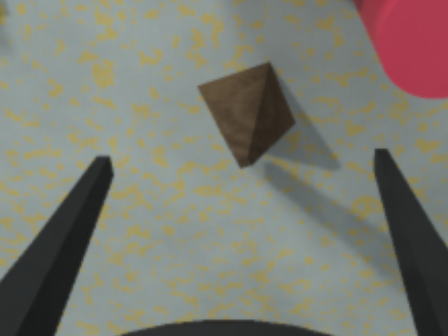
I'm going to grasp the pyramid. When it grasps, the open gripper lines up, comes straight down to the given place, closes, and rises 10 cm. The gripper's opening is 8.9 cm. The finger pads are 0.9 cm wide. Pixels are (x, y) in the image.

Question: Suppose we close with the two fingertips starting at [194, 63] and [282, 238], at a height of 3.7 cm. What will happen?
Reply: It's held firmly, and lifts cleanly.
